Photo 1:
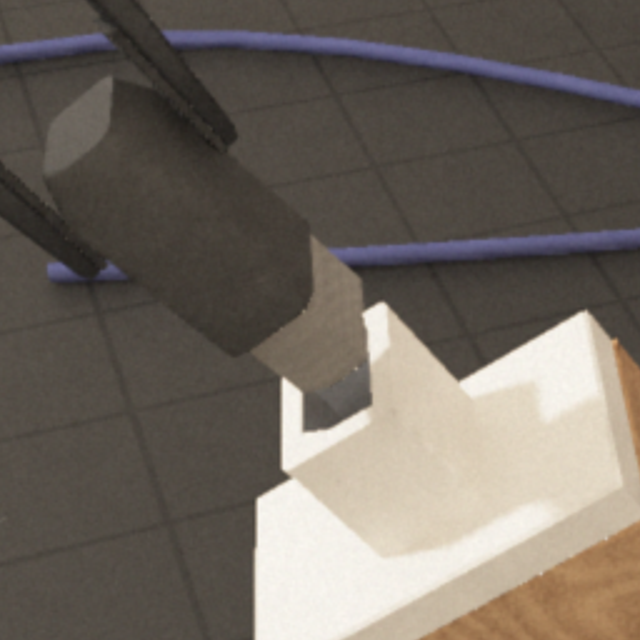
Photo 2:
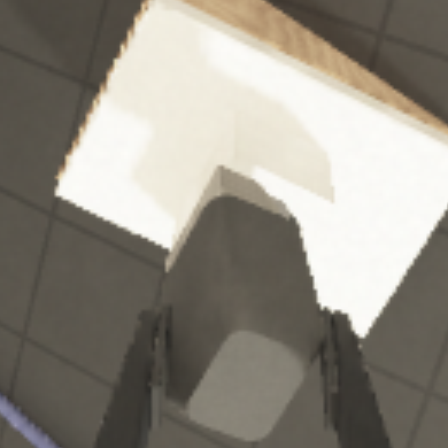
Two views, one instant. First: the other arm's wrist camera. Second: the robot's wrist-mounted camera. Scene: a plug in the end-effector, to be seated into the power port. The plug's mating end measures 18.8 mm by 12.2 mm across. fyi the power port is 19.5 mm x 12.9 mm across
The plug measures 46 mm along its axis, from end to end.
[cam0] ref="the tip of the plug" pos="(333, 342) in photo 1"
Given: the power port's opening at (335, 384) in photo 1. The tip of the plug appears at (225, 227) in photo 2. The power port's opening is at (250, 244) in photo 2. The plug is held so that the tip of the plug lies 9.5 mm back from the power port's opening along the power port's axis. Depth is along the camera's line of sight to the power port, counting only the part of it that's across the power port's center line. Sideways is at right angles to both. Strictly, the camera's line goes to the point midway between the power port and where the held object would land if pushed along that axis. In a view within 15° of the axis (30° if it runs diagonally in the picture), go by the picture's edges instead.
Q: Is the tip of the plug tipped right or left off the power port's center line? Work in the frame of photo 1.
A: right
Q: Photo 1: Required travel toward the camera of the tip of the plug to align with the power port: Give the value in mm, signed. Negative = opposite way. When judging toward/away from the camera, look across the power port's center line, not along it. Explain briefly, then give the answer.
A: Photo 1: tip at (333, 342), power port at (335, 384)
Photo 2: tip at (225, 227), power port at (250, 244)
Let g be the gap along the axis, d the offset away from photo 1's camera, and s the offset to the right in photo 1
s ≈ 4.2 mm
In photo 1 it looks 4.4 mm out along the axis: 0.87 g + 0.5 d = 4.4
In photo 2 it looks -2.7 mm out along the axis: 0.44 g + 0.9 d - 0.02 s = -2.7
Solving: g = 9.4 mm, d = -7.5 mm
Answer: -7.5
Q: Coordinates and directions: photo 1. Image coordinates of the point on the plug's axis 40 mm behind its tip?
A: (112, 157)
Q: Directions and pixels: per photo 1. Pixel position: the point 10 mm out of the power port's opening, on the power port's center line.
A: (291, 341)
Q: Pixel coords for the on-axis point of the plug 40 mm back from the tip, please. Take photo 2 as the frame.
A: (244, 363)
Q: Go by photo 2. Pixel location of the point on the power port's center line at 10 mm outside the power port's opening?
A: (249, 272)
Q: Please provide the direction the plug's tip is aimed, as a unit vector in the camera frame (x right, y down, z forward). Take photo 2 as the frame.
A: [-0.07, -0.32, 0.94]
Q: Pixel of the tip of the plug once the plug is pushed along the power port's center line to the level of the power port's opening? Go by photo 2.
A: (227, 202)
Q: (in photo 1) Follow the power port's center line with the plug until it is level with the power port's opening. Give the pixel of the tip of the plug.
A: (374, 384)
